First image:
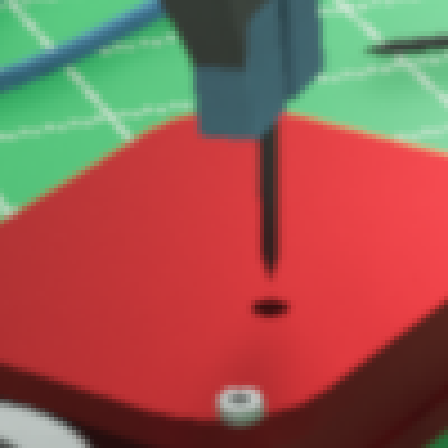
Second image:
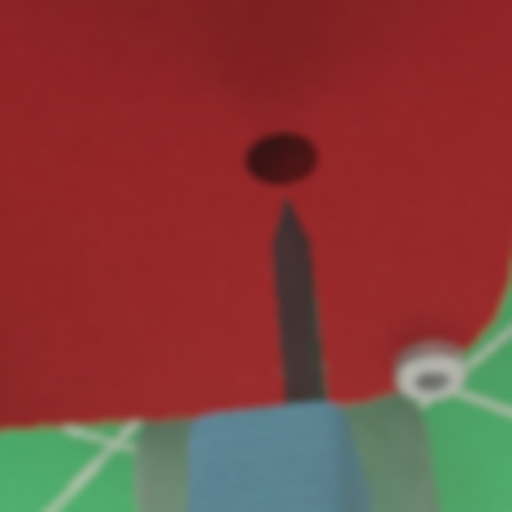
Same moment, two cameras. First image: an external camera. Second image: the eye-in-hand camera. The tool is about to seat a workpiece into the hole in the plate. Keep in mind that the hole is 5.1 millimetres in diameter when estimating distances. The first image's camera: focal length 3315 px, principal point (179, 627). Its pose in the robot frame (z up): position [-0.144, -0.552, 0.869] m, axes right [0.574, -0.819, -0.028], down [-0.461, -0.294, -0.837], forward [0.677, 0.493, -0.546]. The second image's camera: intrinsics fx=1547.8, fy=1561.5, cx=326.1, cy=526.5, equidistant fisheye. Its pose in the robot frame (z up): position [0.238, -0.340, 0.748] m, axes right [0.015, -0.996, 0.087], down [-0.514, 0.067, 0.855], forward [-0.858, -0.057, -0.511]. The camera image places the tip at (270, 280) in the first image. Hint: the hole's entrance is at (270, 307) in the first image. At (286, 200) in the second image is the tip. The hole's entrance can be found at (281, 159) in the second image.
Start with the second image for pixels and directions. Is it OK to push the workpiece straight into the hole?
Yes. It's lined up and straight, so slide it straight in.
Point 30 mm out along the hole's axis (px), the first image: (267, 86)
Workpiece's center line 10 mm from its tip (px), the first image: (269, 208)
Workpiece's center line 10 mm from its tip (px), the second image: (298, 319)
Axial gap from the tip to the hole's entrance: 4 mm
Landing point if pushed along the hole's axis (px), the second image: (282, 158)
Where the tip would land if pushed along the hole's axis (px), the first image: (271, 307)

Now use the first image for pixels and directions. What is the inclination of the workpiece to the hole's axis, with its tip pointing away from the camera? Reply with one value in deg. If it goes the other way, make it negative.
0

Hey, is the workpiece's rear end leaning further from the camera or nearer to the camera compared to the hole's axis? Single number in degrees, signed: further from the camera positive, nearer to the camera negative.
0
